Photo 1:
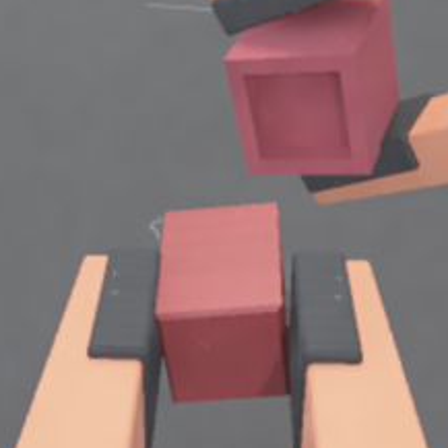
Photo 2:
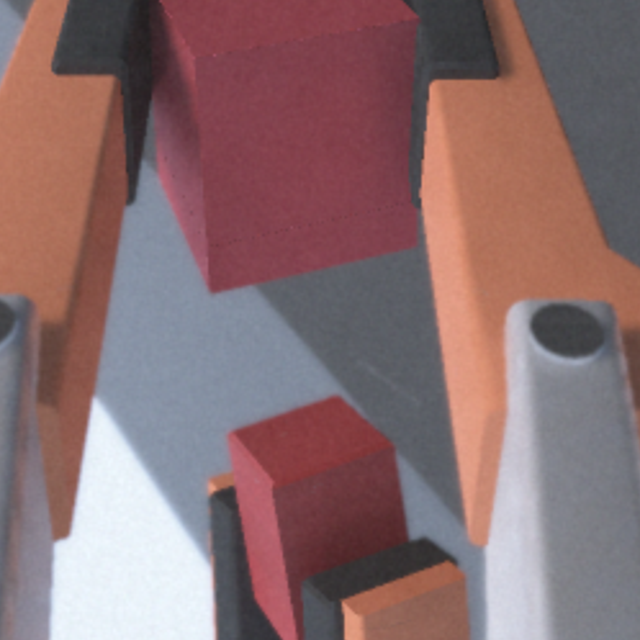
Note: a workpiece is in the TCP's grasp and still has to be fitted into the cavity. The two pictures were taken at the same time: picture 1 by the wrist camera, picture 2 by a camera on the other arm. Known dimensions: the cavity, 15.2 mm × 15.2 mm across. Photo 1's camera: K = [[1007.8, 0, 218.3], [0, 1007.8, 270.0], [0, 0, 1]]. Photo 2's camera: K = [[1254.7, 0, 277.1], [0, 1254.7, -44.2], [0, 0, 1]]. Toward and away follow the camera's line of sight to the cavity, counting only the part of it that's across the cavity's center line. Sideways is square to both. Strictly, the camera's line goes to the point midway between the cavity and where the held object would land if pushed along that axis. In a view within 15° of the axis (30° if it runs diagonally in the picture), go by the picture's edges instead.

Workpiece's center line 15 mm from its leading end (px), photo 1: [225, 323]
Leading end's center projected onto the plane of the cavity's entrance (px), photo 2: [299, 196]
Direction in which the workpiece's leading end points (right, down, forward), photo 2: [-0.16, -0.98, -0.11]
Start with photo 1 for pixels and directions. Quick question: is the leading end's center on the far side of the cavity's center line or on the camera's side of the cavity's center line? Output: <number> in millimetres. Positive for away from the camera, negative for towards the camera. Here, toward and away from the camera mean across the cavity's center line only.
3.1
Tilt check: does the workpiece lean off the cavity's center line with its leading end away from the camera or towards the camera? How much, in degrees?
8° away
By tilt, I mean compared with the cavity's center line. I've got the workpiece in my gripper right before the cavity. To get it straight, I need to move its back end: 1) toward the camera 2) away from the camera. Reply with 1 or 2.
2
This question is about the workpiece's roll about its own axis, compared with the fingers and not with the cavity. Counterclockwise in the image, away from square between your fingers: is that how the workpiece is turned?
Yes
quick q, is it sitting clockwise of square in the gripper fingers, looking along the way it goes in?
no
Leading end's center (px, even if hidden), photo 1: [227, 249]
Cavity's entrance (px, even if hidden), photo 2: [281, 211]
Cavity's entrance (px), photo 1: [298, 117]
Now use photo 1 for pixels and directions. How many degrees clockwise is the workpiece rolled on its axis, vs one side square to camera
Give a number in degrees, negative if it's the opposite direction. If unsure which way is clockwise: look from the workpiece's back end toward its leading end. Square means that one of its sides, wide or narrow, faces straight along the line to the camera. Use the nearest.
-7
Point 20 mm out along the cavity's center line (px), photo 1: [260, 188]
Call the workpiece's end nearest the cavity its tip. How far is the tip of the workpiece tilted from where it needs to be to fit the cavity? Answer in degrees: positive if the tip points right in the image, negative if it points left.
-16°
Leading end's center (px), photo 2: [307, 435]
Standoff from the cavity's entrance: 31.2 mm
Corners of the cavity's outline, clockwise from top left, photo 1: [242, 74], [339, 71], [352, 160], [260, 160]
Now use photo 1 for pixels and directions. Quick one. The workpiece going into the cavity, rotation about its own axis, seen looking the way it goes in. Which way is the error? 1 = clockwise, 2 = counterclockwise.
1
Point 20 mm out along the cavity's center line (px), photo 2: [288, 370]
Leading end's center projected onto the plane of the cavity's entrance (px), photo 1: [289, 132]
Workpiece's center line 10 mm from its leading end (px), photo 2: [321, 518]
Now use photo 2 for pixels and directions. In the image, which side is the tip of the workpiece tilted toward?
Left
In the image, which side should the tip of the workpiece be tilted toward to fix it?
Right
